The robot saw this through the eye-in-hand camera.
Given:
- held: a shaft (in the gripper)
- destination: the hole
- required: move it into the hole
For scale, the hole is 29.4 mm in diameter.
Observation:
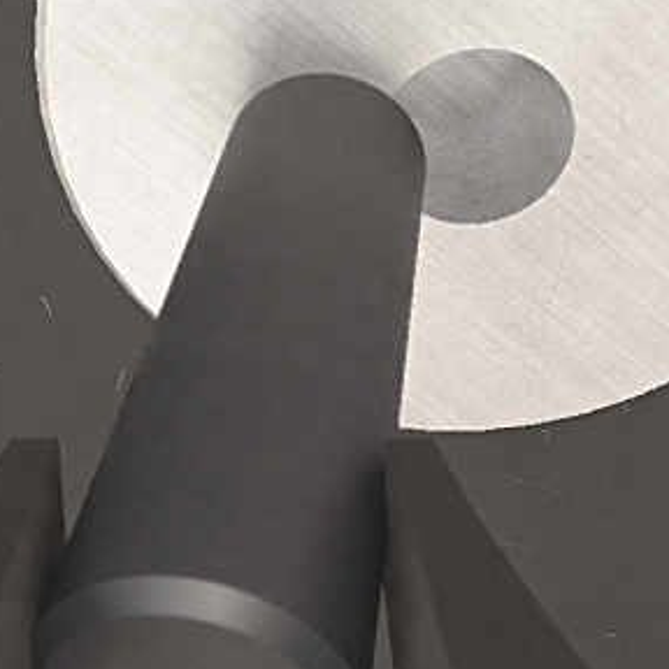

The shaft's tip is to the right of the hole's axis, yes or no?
no

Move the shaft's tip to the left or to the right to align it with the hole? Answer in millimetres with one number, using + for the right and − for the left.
21.9

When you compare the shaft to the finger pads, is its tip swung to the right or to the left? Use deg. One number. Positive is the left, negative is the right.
-10

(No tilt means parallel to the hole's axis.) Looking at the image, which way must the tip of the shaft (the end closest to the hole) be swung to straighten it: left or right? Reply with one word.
left

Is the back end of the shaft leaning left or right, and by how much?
Left, 10°
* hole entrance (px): [476, 139]
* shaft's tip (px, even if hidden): [326, 157]
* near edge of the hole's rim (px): [457, 52]
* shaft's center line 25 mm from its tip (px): [303, 251]
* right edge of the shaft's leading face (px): [411, 144]
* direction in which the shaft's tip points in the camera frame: [0.17, -0.52, 0.84]
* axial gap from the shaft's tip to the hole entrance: 4.9 mm
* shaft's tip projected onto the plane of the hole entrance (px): [324, 142]
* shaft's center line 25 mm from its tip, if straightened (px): [337, 246]
